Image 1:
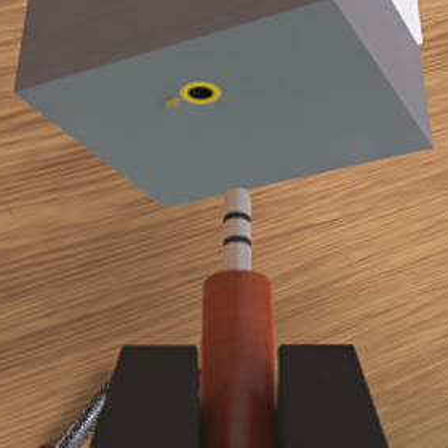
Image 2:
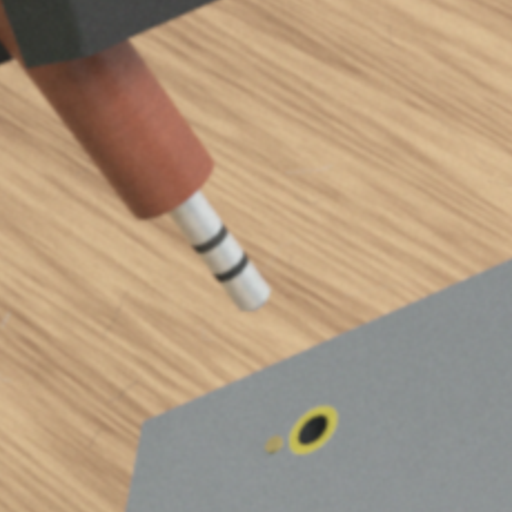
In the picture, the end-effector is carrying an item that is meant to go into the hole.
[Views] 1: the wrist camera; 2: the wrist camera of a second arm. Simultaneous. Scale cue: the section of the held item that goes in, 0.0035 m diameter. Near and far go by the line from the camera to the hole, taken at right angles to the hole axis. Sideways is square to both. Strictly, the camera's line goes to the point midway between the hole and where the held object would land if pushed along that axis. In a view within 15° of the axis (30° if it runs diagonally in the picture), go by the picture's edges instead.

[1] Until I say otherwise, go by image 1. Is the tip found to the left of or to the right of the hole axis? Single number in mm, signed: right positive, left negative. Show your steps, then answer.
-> Tip at (236, 191), hole at (200, 92)
Gap along the axis ≈ 17.1 mm
Pushed straight in, it lands at (236, 83)
Its miss has a component of 35.9 px right
Scale that way ≈ 6.89 px/mm
Offset = 35.9 / 6.89 = 5.2 mm
Final answer: 5.2

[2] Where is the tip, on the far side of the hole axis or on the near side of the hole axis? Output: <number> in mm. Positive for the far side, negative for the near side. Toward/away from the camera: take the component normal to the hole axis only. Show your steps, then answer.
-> Image 1: tip at (236, 191), hole at (200, 92)
Image 2: tip at (256, 302), hole at (313, 430)
Let g be the gap along the axis, d the offset away from image 1's camera, and s the offset to the right in image 1
s ≈ 5.2 mm
In image 1 it looks 13.1 mm out along the axis: 0.85 g + 0.53 d - 0.01 s = 13.1
In image 2 it looks 4.6 mm across the axis (right is positive): -0.89 d + 0.45 s = 4.6
Solving: g = 17.1 mm, d = -2.5 mm
Final answer: -2.5

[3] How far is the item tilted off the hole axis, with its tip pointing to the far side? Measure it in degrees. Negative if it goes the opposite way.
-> 8
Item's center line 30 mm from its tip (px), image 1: (238, 416)
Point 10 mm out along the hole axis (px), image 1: (199, 153)
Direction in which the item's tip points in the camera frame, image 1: [0.00, -0.74, 0.67]
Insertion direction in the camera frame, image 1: [0.00, -0.83, 0.56]
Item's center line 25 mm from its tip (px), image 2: (100, 87)
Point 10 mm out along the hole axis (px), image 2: (253, 369)
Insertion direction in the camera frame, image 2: [0.56, 0.57, 0.61]
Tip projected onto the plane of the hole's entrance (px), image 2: (360, 411)

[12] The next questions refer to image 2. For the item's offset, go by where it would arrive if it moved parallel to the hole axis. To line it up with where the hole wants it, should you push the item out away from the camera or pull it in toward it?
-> Push out

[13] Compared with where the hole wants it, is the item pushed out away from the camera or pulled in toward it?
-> Pulled in
